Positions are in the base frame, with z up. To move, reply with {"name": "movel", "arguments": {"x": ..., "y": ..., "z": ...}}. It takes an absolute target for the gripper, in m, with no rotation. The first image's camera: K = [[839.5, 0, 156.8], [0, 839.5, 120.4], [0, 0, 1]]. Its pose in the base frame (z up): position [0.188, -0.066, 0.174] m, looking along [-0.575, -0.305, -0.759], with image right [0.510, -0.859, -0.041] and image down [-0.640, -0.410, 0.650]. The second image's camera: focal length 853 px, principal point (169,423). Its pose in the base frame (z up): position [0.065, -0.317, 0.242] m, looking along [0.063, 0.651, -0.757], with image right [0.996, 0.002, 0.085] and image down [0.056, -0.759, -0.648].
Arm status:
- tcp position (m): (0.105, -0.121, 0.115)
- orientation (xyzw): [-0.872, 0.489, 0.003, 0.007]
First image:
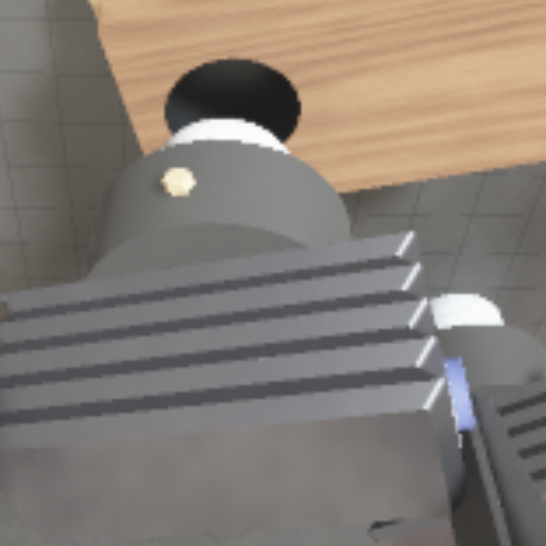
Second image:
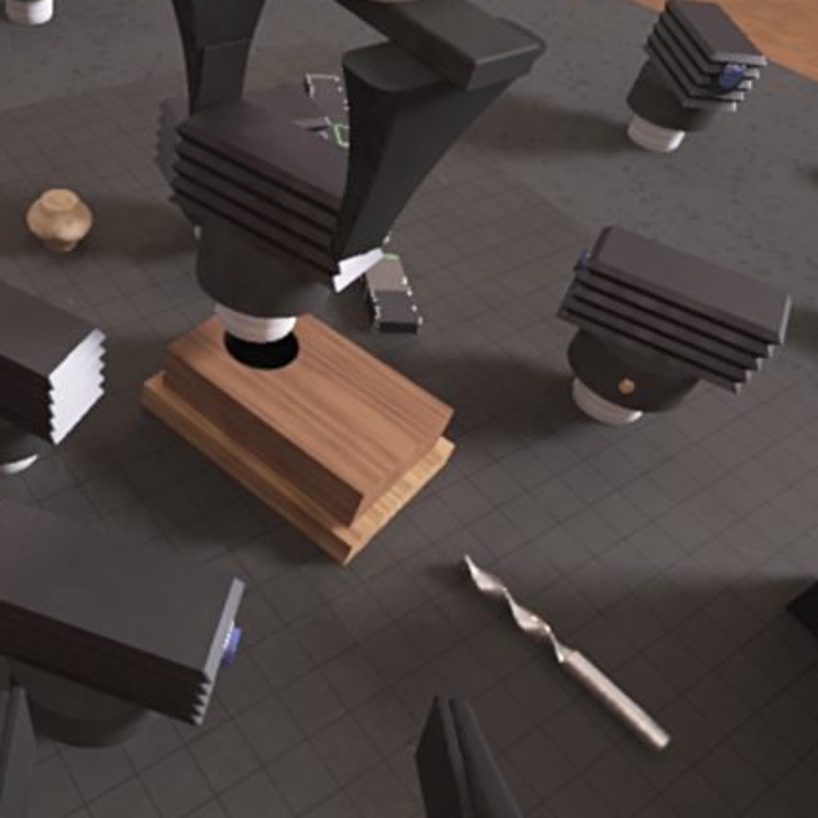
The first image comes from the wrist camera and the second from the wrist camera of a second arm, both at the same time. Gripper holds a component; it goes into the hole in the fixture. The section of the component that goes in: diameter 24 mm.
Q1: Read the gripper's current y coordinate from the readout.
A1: -0.121
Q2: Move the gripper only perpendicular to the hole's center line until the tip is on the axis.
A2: {"name": "movel", "arguments": {"x": 0.109, "y": -0.120, "z": 0.115}}
